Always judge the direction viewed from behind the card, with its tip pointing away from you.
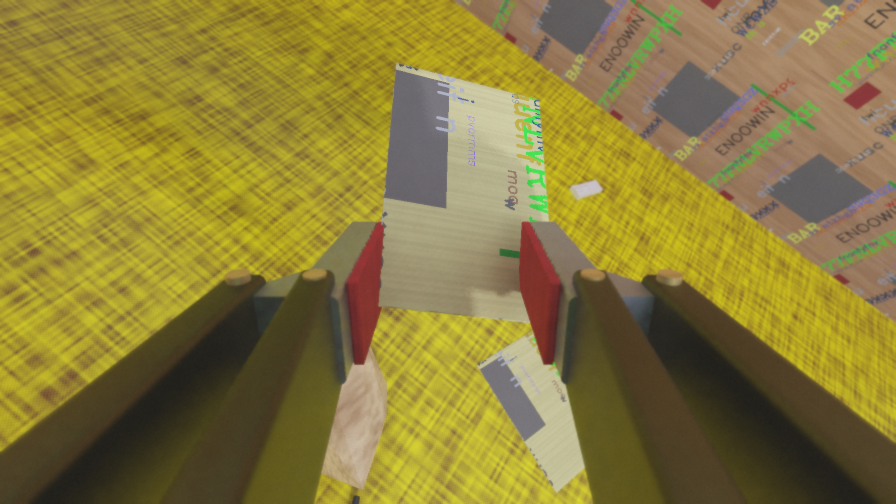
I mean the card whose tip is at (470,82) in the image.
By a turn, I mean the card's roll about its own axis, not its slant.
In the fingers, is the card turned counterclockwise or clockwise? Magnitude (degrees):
clockwise, 18 degrees
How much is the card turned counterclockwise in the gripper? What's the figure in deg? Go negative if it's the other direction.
-18
